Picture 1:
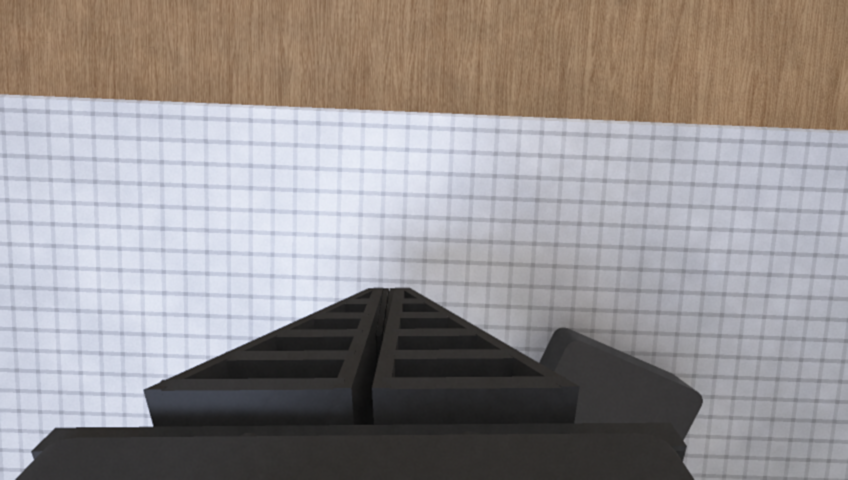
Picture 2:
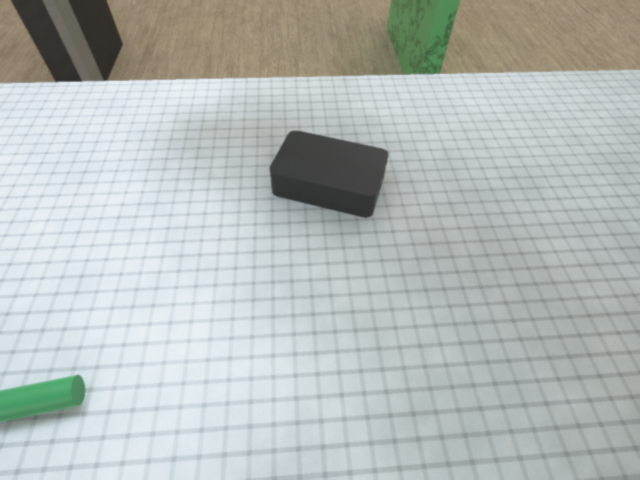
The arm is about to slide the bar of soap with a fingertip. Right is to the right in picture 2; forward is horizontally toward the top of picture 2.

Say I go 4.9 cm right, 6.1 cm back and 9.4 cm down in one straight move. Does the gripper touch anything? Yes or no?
No
